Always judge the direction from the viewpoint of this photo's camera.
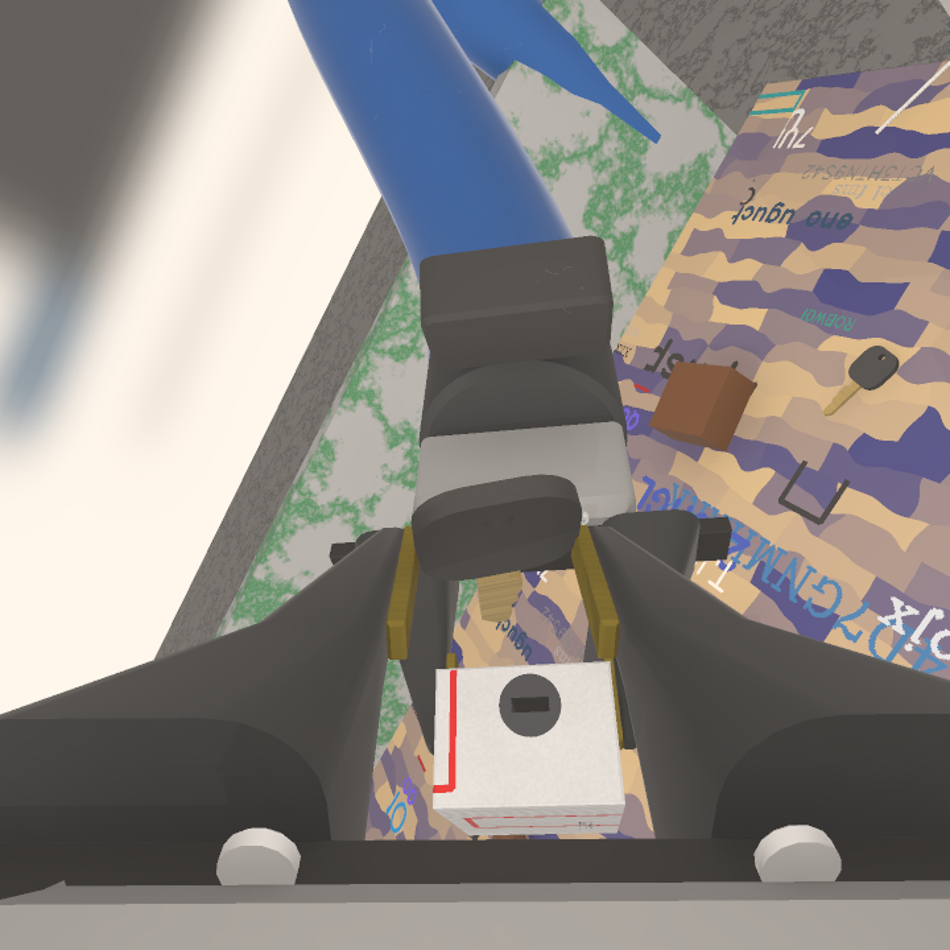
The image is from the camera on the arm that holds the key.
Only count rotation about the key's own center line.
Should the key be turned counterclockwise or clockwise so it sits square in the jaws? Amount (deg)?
clockwise, 10°
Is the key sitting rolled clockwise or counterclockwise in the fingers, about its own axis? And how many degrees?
counterclockwise, 10°
